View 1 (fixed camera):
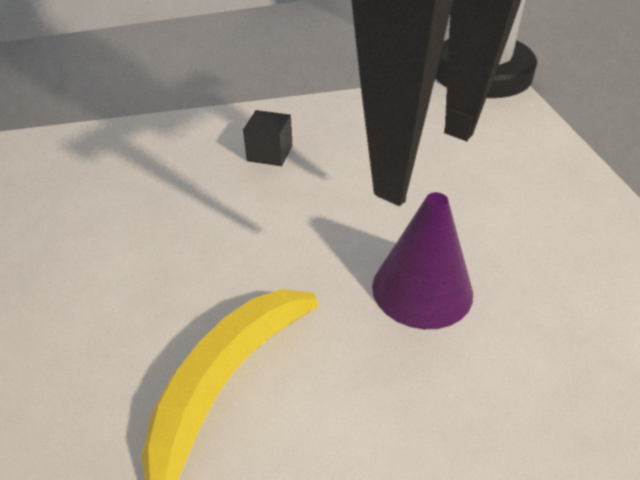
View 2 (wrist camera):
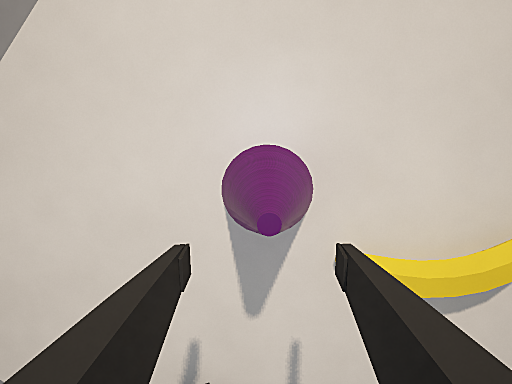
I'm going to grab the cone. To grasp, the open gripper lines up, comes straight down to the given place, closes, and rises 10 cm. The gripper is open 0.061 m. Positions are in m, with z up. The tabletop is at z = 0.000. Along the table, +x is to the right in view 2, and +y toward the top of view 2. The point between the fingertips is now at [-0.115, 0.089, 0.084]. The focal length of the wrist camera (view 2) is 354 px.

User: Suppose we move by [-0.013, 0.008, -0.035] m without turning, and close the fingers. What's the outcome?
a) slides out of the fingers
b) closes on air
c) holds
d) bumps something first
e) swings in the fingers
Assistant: c

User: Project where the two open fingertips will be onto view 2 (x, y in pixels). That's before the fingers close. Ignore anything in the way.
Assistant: [177, 215] and [296, 215]

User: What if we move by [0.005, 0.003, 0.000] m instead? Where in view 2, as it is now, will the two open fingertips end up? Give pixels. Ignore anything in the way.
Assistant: [201, 252] and [346, 252]

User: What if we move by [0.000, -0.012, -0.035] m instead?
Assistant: [204, 252] and [320, 251]

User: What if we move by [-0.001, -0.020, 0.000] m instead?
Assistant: [191, 301] and [331, 301]

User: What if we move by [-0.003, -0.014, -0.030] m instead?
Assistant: [197, 261] and [316, 261]

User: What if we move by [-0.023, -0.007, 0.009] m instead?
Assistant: [129, 284] and [281, 283]

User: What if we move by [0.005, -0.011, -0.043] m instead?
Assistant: [215, 244] and [326, 244]

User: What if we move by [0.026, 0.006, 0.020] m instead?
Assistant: [249, 267] and [419, 267]

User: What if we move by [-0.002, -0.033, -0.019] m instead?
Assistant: [196, 304] and [320, 304]
